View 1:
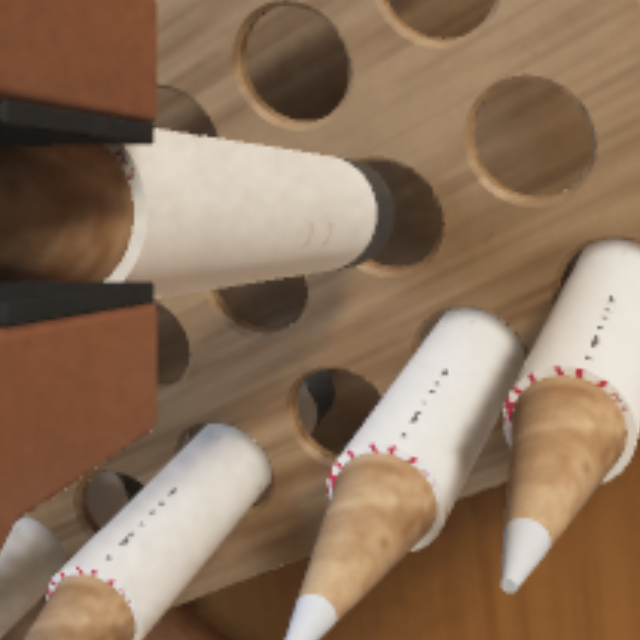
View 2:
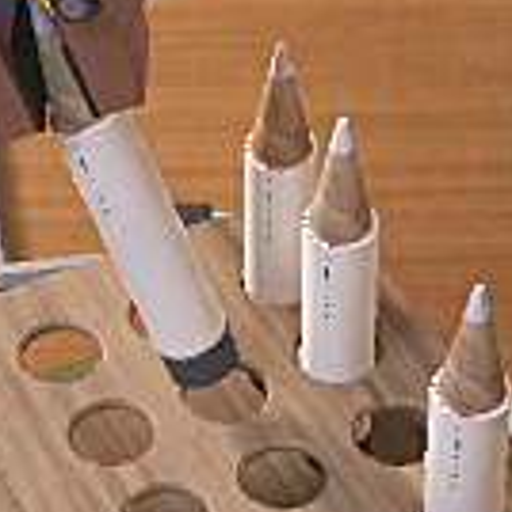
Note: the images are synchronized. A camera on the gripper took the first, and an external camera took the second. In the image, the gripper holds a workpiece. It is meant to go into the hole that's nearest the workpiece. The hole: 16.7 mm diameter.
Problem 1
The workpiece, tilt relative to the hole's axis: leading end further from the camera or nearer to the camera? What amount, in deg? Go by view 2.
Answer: 6° nearer
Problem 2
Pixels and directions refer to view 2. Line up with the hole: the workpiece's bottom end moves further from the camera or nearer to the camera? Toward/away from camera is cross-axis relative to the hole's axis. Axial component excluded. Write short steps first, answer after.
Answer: View 2: leading end at (206, 365), hole at (226, 390)
View 1: leading end at (344, 213), hole at (383, 218)
Let g be the gap along the axis, d the offset away from view 2's camera, and s the offset to the right in view 2
s ≈ -3.9 mm
In view 2 it looks 4.9 mm out along the axis: 0.68 g + 0.73 d = 4.9
In view 1 it looks 3.3 mm out along the axis: 0.48 g - 0.69 d + 0.55 s = 3.3
Solving: g = 9.0 mm, d = -1.6 mm
=> further
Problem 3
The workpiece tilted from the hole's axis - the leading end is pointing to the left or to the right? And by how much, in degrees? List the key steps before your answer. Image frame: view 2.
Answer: Leading end at (206, 365)
50 mm back along its center line: (115, 174)
If it were straight, that would be at (201, 178)
The difference has a component of 86.3 px to the left
At about 5.43 px/mm, that's 86.3 / 5.43 = 15.9 mm
Its tail end leans asin(15.9 / 50) = 19° that way, so its leading end points to the right
=> 19° right
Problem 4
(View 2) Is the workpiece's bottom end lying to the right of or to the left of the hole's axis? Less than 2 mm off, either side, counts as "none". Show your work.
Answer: Leading end at (206, 365), hole at (226, 390)
Gap along the axis ≈ 9.0 mm
Pushed straight in, it lands at (207, 397)
Its miss has a component of 19.5 px to the left
Scale that way ≈ 5.05 px/mm
Offset = 19.5 / 5.05 = 3.9 mm
=> left
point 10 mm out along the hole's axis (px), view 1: (356, 242)
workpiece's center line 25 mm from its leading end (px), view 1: (271, 213)
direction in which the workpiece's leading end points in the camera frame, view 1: [0.19, 0.00, 0.98]
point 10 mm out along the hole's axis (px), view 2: (225, 355)
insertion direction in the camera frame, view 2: [0.06, 0.72, 0.69]
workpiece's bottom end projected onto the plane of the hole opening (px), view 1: (368, 193)
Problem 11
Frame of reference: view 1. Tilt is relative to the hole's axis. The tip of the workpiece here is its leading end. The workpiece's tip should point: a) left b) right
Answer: b
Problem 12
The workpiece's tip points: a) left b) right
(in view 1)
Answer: a
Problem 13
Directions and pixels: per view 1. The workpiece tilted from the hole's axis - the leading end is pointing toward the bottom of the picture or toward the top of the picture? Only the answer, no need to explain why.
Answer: down
